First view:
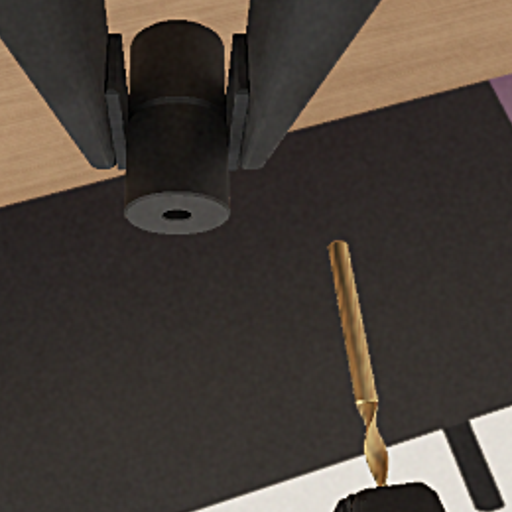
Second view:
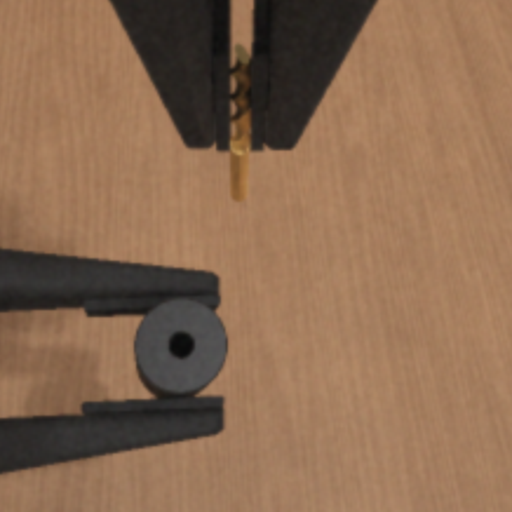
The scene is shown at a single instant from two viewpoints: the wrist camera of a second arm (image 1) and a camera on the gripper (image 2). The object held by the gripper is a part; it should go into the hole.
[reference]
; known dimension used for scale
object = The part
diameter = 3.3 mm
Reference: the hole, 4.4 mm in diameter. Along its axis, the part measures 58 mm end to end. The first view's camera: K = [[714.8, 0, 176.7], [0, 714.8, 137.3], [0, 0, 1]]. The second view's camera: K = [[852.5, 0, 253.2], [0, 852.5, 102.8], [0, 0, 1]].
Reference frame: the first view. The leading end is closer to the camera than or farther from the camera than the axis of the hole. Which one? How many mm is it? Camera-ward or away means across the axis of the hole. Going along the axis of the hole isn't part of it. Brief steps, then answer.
Leading end at (337, 244), hole at (177, 216)
Gap along the axis ≈ 0.4 mm
Pushed straight in, it lands at (337, 241)
Its miss has a component of 33.0 px farther from the camera
Scale that way ≈ 2.25 px/mm
Offset = 33.0 / 2.25 = 14.7 mm
So: 14.7 mm farther
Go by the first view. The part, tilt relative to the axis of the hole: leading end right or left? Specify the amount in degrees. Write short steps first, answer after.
Leading end at (337, 244)
30 mm back along its center line: (372, 432)
If it were straight, that would be at (359, 435)
The difference has a component of 11.5 px right
At about 6.94 px/mm, that's 11.5 / 6.94 = 1.7 mm
Its tail end leans asin(1.7 / 30) = 3° that way, so its leading end points left
So: 3° left
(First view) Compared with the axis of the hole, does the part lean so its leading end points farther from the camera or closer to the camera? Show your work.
Leading end at (337, 244)
30 mm back along its center line: (372, 432)
If it were straight, that would be at (359, 435)
The difference has a component of 2.7 px closer to the camera
At about 1.07 px/mm, that's 2.7 / 1.07 = 2.5 mm
Its tail end leans asin(2.5 / 30) = 5° that way, so its leading end points farther from the camera
So: Farther
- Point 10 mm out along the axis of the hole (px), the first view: (177, 278)
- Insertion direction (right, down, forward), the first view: [0.00, -0.88, 0.48]
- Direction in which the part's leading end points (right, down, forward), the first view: [-0.04, -0.83, 0.56]
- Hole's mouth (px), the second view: (181, 344)
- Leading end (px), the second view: (238, 194)
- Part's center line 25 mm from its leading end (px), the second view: (239, 146)
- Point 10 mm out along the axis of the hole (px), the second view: (183, 338)
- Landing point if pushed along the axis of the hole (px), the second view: (238, 194)
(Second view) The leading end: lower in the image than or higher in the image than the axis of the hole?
Higher
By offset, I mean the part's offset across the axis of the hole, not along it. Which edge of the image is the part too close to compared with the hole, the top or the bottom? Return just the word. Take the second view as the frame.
top
